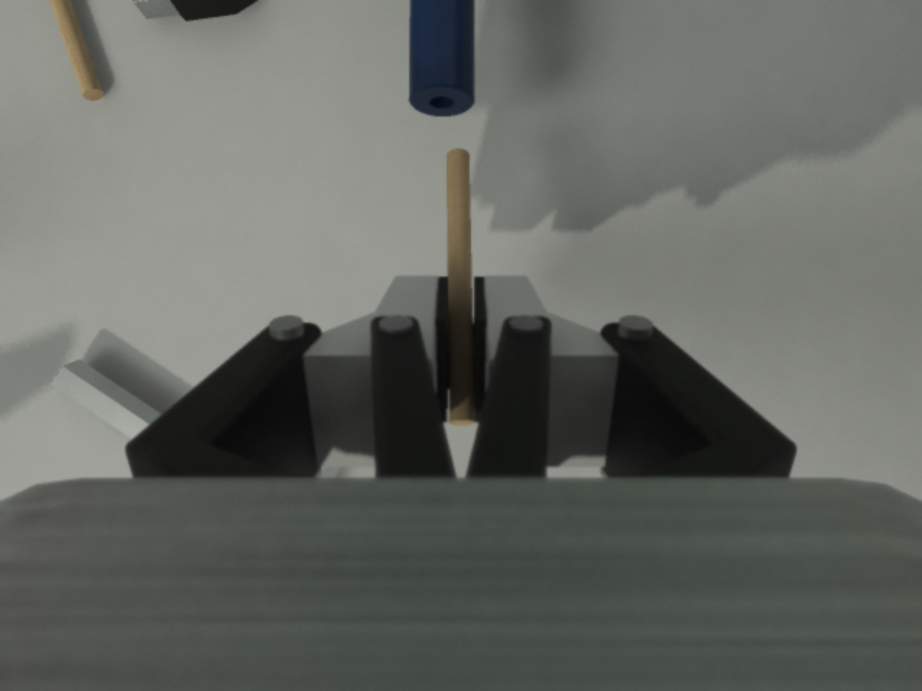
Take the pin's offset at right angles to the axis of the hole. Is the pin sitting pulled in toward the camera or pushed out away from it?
Pushed out away from the camera, 2.9 mm.
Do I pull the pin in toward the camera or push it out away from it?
Pull it in toward the camera, 2.9 mm.
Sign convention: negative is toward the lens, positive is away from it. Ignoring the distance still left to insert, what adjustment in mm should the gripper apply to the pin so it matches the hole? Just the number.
-2.9
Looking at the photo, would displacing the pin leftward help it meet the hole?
Yes
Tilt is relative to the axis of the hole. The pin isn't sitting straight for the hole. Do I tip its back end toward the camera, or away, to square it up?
Away
